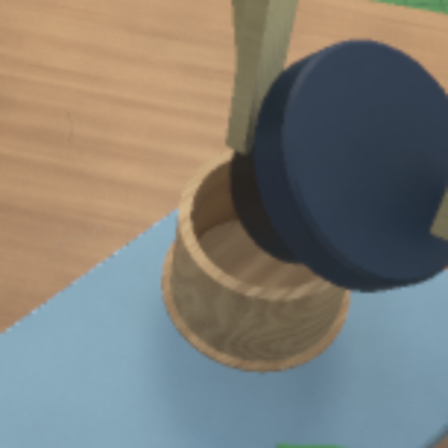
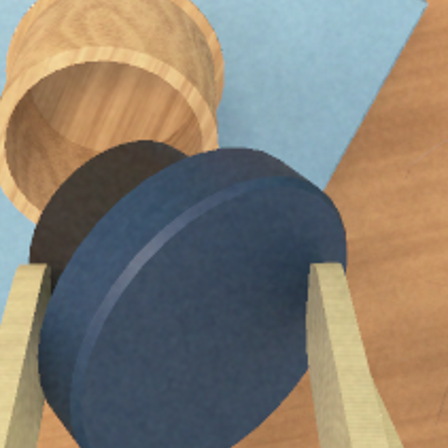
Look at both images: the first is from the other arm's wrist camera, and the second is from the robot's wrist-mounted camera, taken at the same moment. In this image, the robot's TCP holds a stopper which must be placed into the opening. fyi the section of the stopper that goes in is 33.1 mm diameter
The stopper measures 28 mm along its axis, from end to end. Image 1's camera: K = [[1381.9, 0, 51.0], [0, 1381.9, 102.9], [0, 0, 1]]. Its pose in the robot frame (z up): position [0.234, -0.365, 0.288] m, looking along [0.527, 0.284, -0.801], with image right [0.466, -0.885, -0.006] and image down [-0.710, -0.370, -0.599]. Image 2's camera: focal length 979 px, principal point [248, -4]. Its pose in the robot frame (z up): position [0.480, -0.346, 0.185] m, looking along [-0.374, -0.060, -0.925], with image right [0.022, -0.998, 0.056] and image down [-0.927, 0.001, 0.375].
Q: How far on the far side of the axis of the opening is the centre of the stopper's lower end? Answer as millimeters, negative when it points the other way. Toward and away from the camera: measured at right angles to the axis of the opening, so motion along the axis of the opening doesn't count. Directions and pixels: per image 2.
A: 2.7
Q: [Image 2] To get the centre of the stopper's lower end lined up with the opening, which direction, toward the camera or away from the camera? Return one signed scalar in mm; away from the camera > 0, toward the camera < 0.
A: -2.7
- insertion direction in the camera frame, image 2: [-0.06, -0.37, 0.93]
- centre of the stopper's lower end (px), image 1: [290, 189]
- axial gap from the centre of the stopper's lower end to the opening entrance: 18.1 mm
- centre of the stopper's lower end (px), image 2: [118, 228]
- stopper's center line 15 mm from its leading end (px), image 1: [340, 173]
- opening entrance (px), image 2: [104, 149]
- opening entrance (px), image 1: [270, 219]
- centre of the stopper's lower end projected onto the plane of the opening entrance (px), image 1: [279, 237]
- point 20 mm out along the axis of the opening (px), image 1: [282, 166]
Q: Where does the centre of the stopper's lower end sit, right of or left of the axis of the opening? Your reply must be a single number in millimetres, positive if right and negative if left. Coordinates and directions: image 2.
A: 3.8
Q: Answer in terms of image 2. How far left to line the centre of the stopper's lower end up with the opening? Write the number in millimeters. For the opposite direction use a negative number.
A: 3.8
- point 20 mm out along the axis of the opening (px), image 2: [94, 218]
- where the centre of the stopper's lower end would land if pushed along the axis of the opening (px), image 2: [125, 166]
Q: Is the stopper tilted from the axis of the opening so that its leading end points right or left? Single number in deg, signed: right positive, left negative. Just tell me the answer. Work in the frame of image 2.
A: -35
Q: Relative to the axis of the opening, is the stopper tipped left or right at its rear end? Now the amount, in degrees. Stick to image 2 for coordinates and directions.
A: right, 35 degrees
